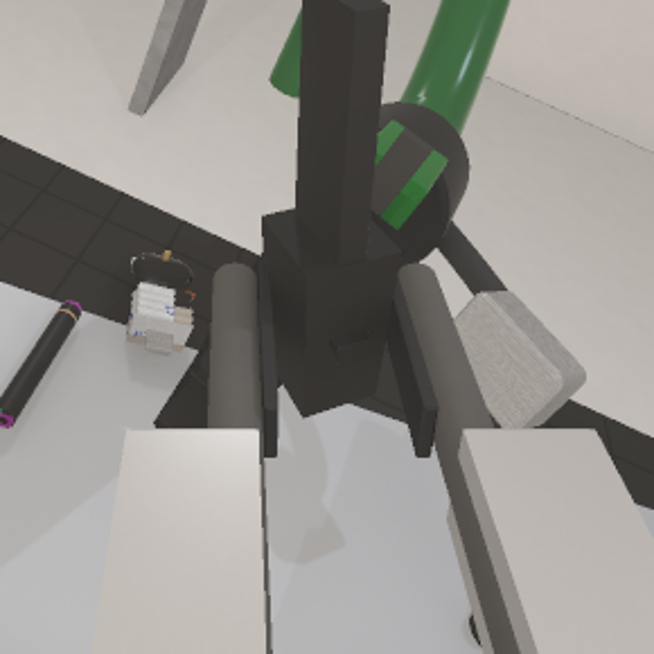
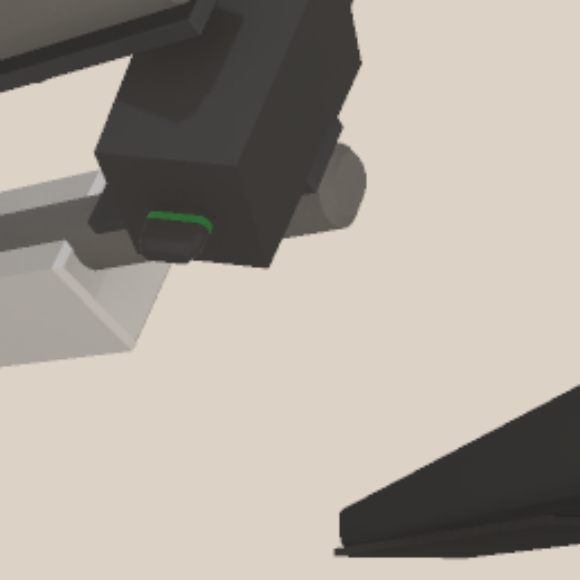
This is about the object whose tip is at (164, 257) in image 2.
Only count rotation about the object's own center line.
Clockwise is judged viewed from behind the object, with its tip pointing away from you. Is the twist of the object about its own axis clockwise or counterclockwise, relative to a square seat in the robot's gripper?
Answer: Counterclockwise
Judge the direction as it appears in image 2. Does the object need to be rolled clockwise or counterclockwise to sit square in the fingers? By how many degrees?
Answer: 22 degrees counterclockwise
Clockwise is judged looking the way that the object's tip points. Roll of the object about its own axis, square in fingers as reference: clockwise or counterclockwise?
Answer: Counterclockwise
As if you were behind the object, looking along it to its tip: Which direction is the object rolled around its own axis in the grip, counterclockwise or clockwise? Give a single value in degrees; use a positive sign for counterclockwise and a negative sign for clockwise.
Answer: 22
